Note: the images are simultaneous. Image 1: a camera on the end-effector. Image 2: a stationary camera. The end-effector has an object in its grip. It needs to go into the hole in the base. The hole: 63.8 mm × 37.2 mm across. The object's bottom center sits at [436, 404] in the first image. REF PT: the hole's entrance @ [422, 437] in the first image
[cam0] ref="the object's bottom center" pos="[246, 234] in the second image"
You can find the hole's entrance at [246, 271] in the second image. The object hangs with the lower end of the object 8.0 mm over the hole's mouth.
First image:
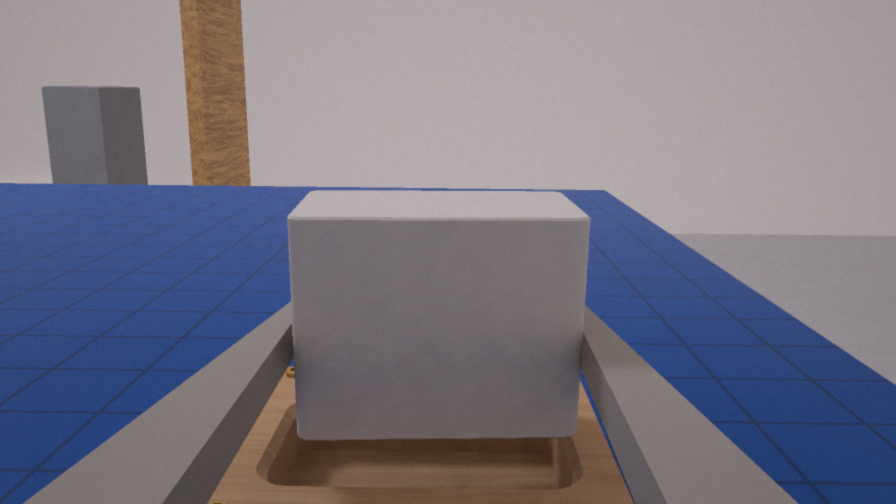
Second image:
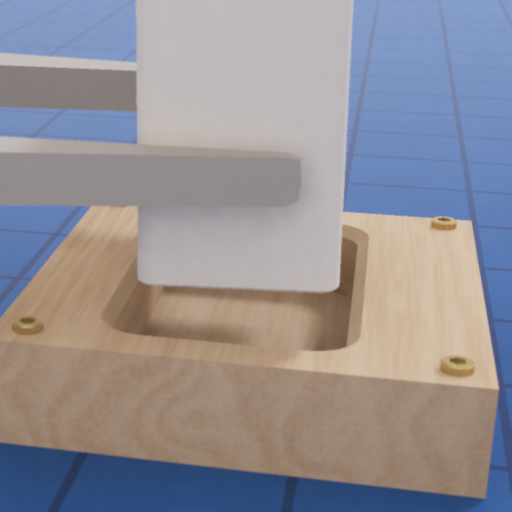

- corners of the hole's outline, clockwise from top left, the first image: [299, 399], [552, 403], [577, 484], [259, 479]
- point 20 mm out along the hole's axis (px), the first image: [422, 354]
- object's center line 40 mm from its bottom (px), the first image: [438, 230]
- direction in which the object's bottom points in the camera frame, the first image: [-0.01, 0.97, 0.25]
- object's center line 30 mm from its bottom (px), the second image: [251, 60]
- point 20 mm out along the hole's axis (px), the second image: [252, 162]
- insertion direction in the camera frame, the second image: [0.00, 0.94, 0.33]
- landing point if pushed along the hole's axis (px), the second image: [244, 277]
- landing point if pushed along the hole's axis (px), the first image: [436, 437]
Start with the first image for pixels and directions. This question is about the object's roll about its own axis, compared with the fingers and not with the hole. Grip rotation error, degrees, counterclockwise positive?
+4°
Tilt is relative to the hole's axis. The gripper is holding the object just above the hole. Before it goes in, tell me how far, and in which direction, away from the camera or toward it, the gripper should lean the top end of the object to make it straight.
2 degrees, away from the camera
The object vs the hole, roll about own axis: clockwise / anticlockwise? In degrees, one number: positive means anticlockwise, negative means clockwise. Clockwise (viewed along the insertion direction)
3
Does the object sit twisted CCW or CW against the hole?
It sits twisted 3° CCW.
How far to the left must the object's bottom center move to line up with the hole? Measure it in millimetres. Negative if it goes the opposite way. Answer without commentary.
3.1
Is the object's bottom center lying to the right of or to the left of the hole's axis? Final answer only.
right
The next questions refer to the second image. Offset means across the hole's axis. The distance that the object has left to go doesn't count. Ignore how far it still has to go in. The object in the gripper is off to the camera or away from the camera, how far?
To the camera, 3.1 mm.
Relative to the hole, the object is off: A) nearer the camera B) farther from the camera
A
